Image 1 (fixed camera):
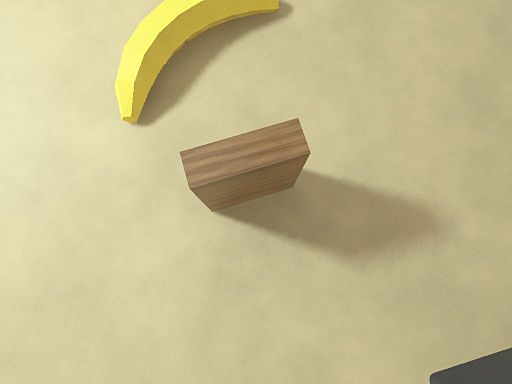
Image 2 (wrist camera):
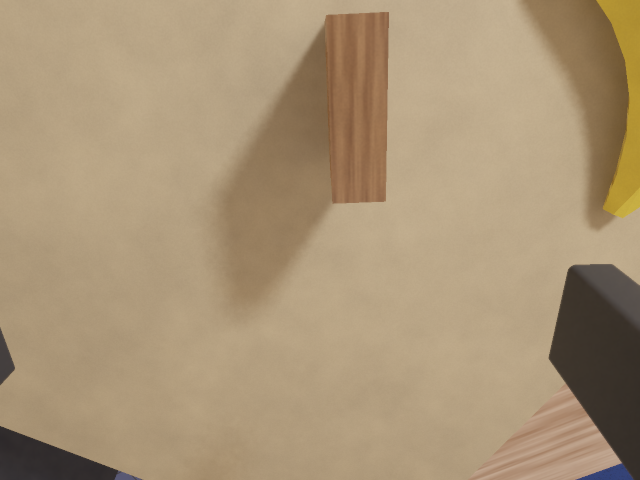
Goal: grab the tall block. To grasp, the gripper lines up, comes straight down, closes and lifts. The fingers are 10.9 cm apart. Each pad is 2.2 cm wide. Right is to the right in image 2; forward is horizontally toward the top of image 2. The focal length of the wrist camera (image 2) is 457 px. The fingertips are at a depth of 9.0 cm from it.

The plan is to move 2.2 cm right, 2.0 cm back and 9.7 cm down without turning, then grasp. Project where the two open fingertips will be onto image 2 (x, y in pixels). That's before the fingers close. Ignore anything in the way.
(220, 229) and (487, 224)

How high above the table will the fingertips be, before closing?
4.0 cm

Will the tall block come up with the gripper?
No

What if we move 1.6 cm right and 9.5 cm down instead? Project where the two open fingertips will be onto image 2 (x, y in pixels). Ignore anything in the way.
(199, 183) and (481, 177)

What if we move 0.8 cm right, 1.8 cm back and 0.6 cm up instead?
(50, 416) and (590, 407)

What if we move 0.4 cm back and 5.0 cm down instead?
(112, 241) and (474, 233)

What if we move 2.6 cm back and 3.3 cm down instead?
(100, 335) and (482, 328)

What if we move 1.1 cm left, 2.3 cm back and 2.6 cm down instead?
(45, 339) and (450, 331)
